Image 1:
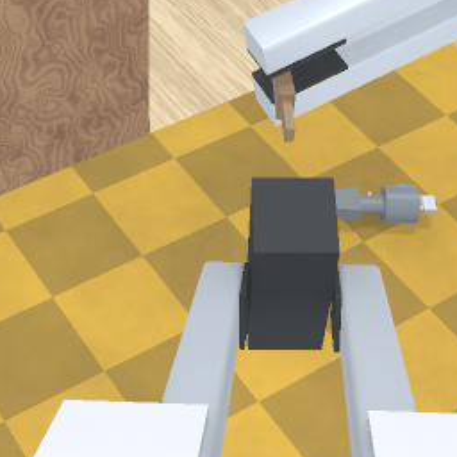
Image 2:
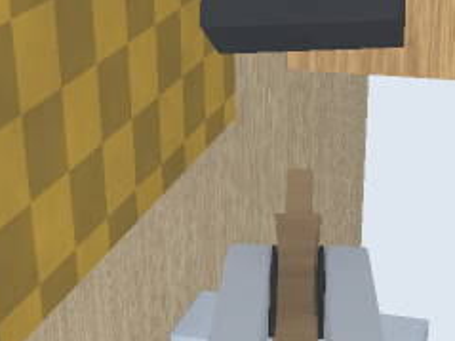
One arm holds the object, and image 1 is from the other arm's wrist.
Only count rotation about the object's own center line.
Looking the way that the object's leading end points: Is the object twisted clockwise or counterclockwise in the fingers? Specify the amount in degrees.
Counterclockwise, 11 degrees
